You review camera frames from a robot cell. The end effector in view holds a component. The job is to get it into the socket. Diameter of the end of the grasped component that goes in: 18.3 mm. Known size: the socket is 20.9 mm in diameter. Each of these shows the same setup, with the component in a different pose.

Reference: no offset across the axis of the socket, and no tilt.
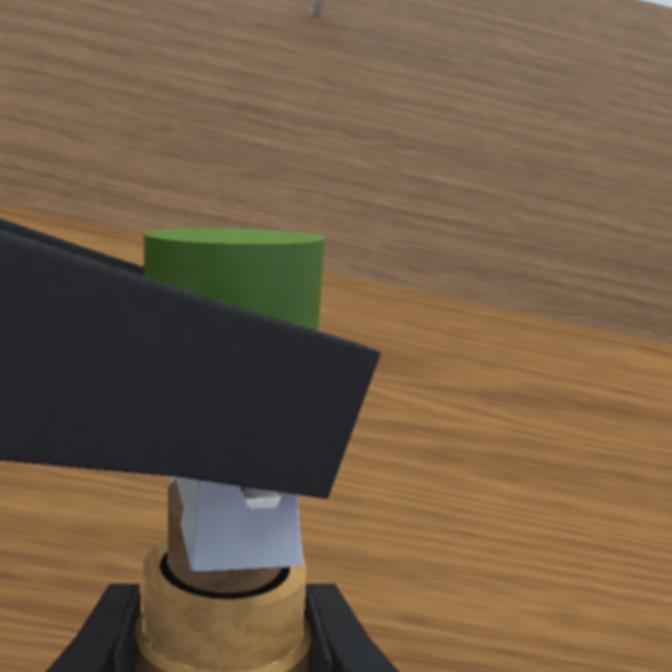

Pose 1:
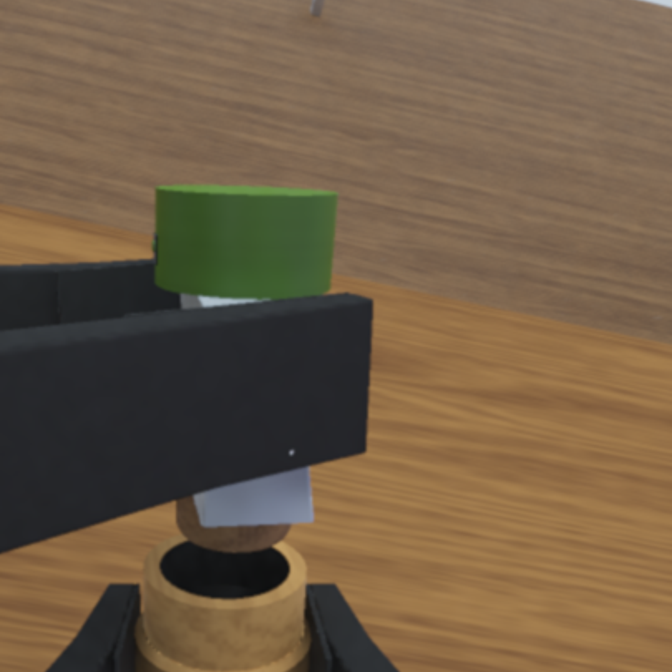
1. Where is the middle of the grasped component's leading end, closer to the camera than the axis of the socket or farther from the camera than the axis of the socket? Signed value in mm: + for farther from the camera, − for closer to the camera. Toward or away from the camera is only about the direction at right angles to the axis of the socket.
2.0
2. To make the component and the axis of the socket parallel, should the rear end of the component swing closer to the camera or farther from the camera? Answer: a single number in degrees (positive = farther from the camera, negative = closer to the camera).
1
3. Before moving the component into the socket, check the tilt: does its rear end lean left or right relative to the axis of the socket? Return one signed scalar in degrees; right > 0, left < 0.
0
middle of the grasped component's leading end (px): (233, 525)

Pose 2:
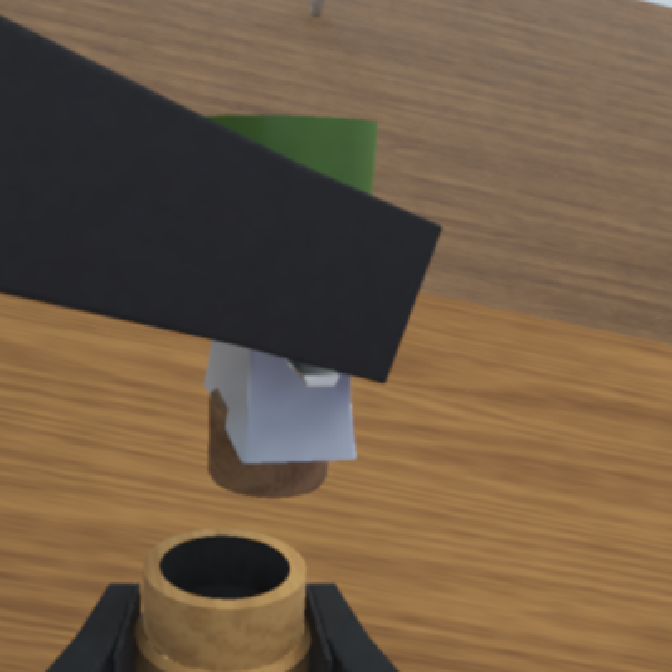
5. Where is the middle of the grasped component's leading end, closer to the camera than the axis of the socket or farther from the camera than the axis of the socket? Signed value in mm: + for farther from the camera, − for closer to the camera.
2.4
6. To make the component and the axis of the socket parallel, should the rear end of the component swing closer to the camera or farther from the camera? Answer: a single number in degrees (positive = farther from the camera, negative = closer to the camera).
0
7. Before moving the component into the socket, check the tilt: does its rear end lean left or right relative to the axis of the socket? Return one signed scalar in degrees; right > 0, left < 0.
0
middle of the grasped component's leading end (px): (266, 475)

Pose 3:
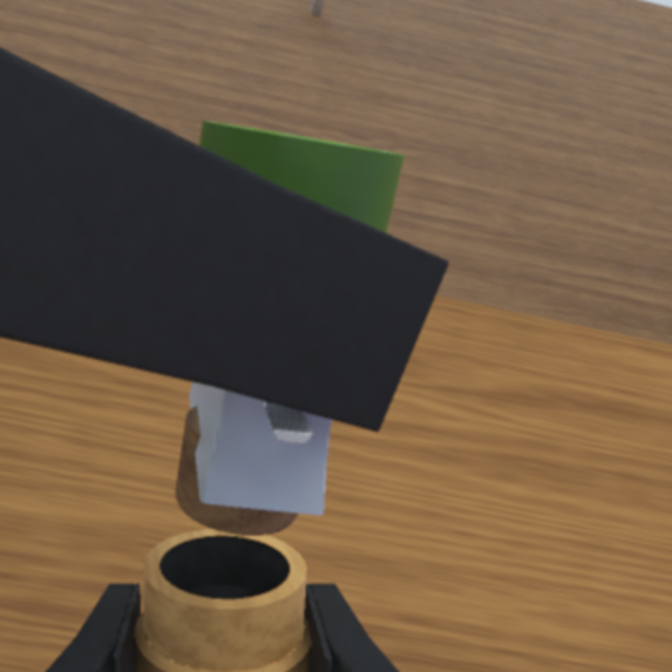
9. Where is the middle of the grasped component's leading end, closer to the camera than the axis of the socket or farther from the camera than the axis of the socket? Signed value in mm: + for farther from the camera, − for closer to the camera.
-5.4
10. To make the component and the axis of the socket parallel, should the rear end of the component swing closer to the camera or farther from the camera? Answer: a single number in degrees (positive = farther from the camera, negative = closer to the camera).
3
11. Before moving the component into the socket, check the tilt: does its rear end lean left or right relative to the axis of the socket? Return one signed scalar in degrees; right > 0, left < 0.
8
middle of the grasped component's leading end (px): (235, 505)

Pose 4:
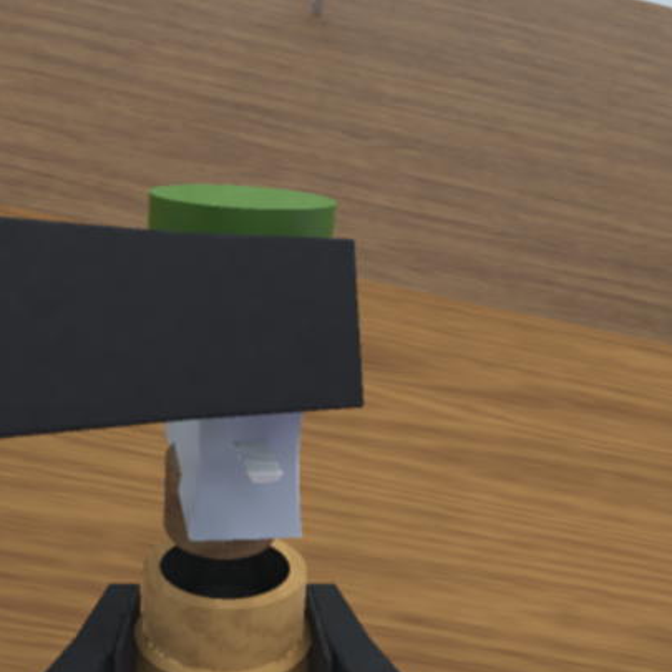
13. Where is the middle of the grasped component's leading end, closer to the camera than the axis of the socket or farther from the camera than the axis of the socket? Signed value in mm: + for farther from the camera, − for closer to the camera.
1.6
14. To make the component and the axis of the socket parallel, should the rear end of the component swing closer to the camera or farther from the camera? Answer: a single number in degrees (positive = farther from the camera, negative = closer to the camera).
4
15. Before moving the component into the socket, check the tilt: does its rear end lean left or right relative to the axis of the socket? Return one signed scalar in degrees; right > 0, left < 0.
2
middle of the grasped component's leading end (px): (220, 528)

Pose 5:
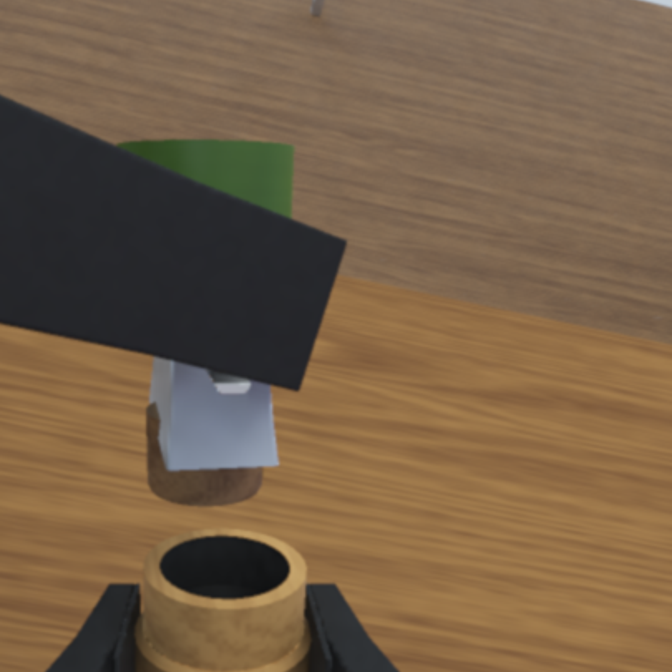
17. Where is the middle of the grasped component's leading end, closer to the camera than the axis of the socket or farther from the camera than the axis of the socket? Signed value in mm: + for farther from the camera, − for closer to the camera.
4.8
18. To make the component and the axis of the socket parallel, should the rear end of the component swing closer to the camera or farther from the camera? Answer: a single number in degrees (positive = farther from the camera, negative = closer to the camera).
-2
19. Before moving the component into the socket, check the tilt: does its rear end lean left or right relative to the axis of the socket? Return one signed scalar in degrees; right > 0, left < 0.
-1
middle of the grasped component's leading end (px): (205, 485)
